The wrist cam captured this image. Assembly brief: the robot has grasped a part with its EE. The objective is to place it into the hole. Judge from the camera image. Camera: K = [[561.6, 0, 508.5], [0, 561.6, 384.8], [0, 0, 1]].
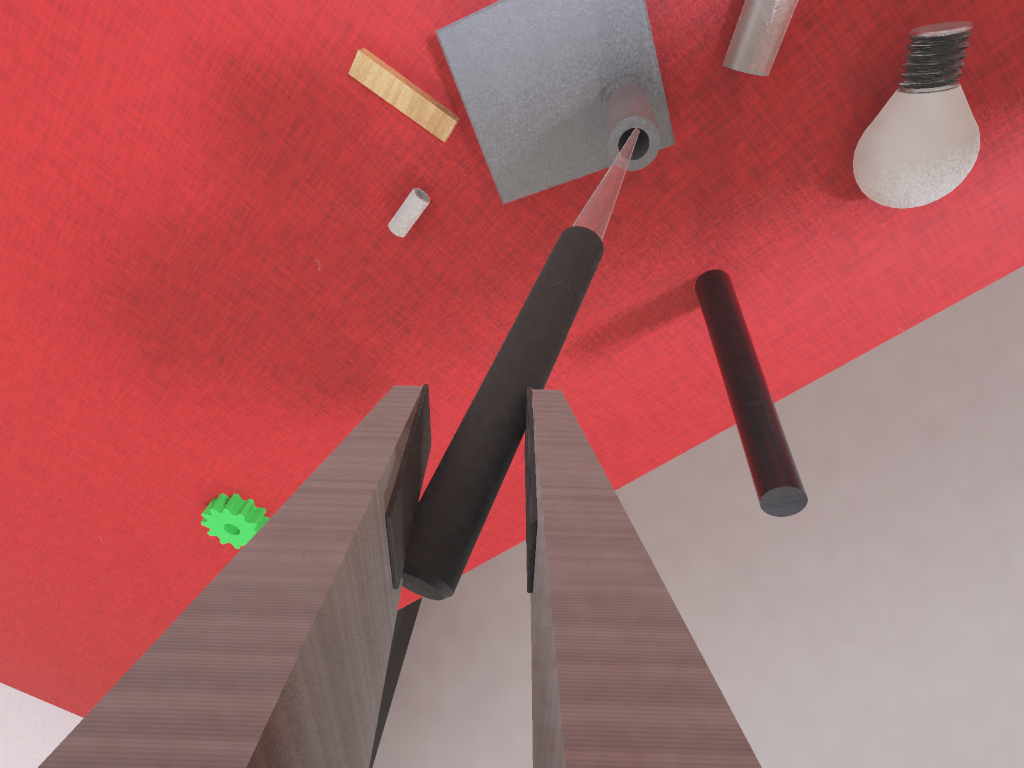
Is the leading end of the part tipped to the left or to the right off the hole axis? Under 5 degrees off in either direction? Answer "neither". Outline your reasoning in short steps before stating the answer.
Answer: Leading end at [636, 130]
50 mm back along its center line: [581, 245]
If it were straight, that would be at [647, 193]
The difference has a component of 59.0 px to the left
At about 5.06 px/mm, that's 59.0 / 5.06 = 11.7 mm
Its back end leans asin(11.7 / 50) = 14° that way, so its leading end points to the right
Answer: Right
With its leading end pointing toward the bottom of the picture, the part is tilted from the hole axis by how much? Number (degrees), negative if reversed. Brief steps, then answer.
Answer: Leading end at [636, 130]
50 mm back along its center line: [581, 245]
If it were straight, that would be at [647, 193]
The difference has a component of 60.5 px toward the bottom of the picture
At about 4.91 px/mm, that's 60.5 / 4.91 = 12.3 mm
Its back end leans asin(12.3 / 50) = 14° that way, so its leading end points toward the top of the picture
Answer: -14
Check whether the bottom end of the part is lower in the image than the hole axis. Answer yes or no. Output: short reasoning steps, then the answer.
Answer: Leading end at [636, 130], hole at [633, 144]
Gap along the axis ≈ 3.5 mm
Pushed straight in, it lands at [636, 127]
Its miss has a component of 16.5 px toward the top of the picture
Scale that way ≈ 4.01 px/mm
Offset = 16.5 / 4.01 = 4.1 mm
Answer: No
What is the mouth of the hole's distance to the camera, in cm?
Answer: 16.8 cm
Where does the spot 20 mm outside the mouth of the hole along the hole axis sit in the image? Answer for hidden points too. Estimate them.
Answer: [636, 165]
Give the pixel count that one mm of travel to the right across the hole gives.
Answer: 3.8
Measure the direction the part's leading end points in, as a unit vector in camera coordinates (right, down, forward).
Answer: [0.36, -0.74, 0.57]
